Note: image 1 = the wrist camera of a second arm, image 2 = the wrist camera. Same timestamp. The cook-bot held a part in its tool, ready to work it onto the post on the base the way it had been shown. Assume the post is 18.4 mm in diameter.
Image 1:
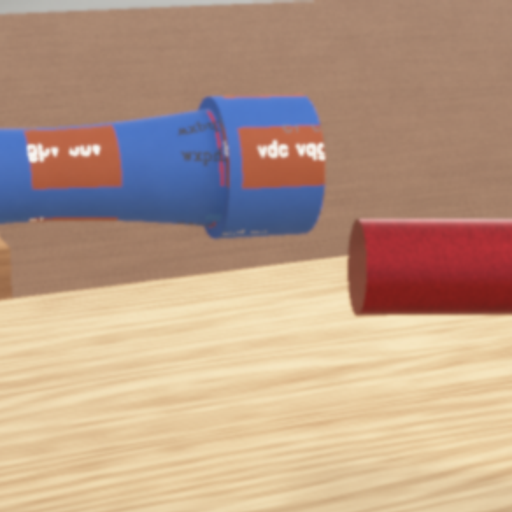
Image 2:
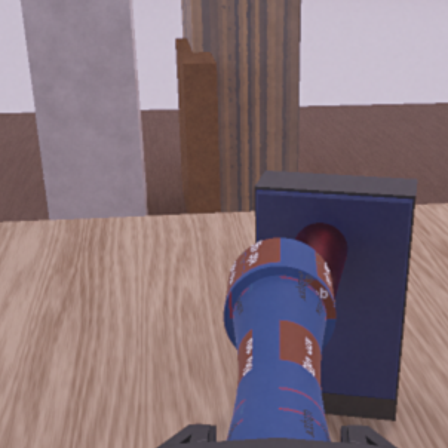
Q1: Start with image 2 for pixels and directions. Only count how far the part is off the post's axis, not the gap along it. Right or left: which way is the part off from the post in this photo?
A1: It's off to the left.

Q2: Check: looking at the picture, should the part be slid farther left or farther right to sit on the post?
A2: Farther right

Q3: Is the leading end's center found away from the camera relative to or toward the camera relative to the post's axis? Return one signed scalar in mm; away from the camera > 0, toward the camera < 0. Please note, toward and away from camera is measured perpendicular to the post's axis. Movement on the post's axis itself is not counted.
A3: -18.6

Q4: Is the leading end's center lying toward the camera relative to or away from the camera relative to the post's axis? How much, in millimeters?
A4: toward, 18.6 mm

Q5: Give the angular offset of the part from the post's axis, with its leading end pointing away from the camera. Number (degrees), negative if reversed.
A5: 3

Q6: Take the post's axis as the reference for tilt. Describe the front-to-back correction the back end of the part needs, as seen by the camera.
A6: Leaning away from the camera

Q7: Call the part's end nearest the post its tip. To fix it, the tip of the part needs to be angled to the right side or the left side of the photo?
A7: It needs to be angled to the right side.

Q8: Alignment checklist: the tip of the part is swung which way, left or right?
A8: left
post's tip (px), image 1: [356, 267]
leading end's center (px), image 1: [302, 164]
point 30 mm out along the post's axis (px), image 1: [200, 267]
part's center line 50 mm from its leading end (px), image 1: [31, 175]
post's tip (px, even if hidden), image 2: [288, 337]
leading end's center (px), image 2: [279, 286]
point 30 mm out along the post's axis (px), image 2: [267, 395]
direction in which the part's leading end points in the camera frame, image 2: [0.00, -0.47, 0.88]
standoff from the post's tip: 11.6 mm
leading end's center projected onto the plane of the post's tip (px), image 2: [287, 268]
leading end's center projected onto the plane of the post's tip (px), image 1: [364, 165]
